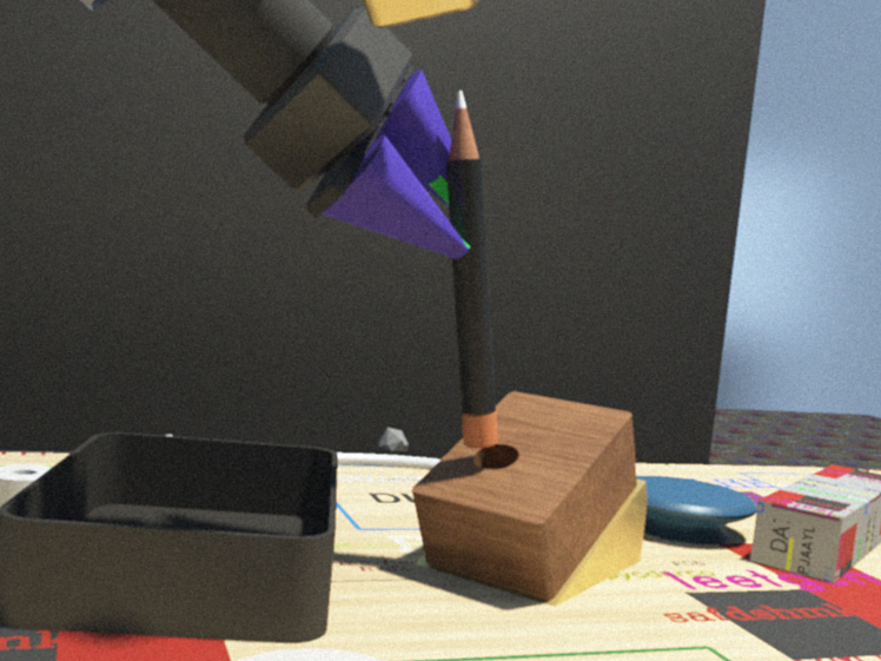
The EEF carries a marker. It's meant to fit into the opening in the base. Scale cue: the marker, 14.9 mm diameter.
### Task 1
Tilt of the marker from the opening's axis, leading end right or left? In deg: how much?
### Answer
5° left
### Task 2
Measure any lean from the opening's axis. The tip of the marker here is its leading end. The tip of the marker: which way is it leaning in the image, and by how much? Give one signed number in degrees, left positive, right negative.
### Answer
5°
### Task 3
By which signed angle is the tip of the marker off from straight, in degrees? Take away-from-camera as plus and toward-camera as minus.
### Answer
-18°
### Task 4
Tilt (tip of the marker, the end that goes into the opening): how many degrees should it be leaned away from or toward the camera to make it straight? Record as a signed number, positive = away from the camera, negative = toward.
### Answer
18°
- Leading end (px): (480, 444)
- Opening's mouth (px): (496, 456)
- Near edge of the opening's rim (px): (498, 469)
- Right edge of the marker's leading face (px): (495, 443)
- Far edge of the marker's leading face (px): (479, 441)
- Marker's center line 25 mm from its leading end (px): (477, 387)
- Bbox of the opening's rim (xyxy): [473, 444, 519, 469]
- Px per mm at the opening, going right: 2.3
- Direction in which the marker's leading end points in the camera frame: [0.07, 0.99, 0.14]
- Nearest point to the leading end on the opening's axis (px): (493, 440)
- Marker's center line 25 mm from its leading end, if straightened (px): (472, 394)
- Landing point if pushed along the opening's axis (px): (483, 460)
